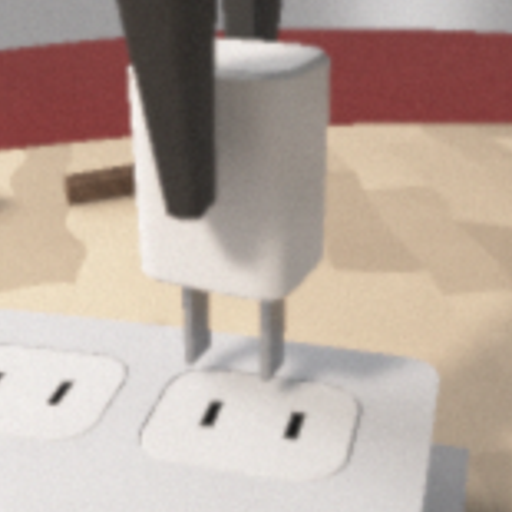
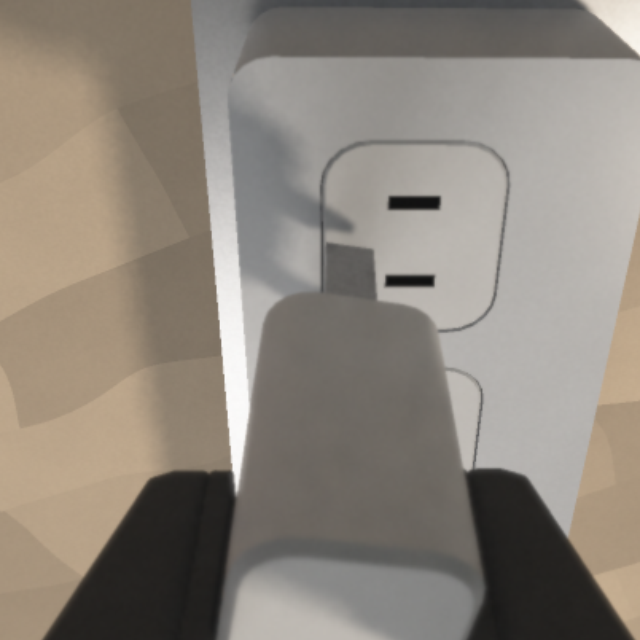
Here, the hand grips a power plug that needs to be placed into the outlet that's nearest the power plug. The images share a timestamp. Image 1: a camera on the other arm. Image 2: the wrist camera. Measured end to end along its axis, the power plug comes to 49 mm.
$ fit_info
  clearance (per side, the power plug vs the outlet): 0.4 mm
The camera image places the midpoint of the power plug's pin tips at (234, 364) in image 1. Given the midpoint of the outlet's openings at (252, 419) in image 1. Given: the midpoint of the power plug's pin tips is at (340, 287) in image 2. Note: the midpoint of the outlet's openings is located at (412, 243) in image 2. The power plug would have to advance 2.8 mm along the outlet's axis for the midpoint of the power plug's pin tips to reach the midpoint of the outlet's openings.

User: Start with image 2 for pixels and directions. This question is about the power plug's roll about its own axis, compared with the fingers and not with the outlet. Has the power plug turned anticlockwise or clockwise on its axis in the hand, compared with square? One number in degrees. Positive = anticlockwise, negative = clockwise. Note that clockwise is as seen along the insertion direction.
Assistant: -10
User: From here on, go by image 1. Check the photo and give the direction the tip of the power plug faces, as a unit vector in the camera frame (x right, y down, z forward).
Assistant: [0.02, 0.78, 0.62]
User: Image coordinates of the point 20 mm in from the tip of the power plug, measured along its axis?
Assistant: (233, 247)
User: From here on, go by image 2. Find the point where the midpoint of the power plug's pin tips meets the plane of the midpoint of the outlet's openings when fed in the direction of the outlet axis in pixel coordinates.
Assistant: (340, 275)
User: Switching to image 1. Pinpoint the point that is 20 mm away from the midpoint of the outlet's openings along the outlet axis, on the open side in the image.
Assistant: (252, 299)
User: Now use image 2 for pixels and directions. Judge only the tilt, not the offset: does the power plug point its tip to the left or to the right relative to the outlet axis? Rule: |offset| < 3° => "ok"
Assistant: ok
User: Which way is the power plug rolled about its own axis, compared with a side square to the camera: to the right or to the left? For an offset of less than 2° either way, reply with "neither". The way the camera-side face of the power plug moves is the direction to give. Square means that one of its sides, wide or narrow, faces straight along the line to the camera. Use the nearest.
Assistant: right
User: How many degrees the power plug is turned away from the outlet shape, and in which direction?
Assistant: 10° clockwise
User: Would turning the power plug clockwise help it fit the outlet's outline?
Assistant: No.
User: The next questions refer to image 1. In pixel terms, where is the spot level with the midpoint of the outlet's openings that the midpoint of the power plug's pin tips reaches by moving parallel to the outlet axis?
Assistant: (234, 380)
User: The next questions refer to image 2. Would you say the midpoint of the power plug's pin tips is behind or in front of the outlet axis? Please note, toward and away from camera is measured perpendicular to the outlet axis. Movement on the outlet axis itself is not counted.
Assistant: behind
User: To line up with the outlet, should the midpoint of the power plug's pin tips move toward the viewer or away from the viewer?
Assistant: toward
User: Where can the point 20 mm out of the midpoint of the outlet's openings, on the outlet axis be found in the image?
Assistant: (427, 339)
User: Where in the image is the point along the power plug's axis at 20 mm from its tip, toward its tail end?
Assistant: (341, 392)
